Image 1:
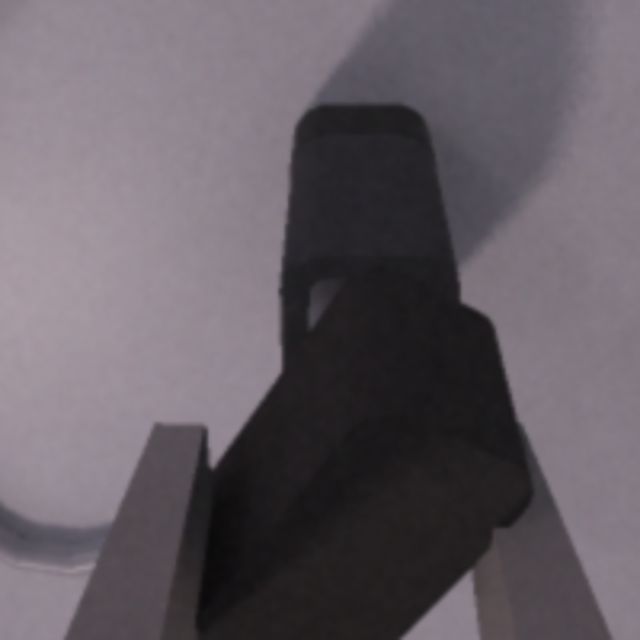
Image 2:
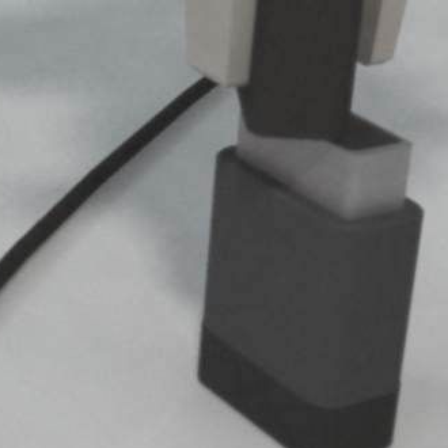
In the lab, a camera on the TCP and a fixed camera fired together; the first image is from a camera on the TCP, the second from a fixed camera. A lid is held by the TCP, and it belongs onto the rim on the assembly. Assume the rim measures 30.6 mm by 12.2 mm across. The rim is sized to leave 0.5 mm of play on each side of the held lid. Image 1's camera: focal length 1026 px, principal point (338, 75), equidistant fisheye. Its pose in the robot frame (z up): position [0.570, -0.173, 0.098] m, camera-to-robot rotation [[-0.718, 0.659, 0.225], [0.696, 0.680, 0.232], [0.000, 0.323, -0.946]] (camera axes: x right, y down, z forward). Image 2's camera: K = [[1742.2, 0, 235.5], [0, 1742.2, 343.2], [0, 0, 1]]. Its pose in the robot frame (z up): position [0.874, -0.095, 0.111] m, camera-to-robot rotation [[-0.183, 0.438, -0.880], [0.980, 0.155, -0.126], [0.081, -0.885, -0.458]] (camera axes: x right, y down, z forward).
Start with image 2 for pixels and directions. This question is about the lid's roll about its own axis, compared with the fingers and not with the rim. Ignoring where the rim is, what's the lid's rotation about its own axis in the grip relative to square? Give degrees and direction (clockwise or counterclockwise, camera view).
31° clockwise

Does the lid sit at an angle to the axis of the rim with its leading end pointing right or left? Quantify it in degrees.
0 degrees

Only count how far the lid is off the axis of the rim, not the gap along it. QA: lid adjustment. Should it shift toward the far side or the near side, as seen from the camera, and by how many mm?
Near side, 2.9 mm

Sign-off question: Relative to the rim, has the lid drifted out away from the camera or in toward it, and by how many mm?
Out away from the camera, 2.9 mm

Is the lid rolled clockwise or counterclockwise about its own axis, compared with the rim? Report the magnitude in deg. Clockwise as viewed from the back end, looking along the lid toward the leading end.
clockwise, 31 degrees

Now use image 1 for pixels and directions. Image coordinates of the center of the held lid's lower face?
(342, 419)

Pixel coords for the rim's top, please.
(371, 460)

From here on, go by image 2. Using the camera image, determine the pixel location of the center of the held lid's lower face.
(287, 101)

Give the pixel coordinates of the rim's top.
(324, 118)

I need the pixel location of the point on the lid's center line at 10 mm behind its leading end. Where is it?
(293, 40)

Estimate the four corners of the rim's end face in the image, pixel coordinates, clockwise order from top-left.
(236, 92), (297, 82), (417, 145), (355, 157)

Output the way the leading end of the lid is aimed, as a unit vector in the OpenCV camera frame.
[-0.08, 0.89, 0.46]

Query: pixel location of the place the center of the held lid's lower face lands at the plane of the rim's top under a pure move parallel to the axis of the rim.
(286, 107)

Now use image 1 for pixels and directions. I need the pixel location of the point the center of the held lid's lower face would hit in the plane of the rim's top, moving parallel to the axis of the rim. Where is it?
(342, 413)
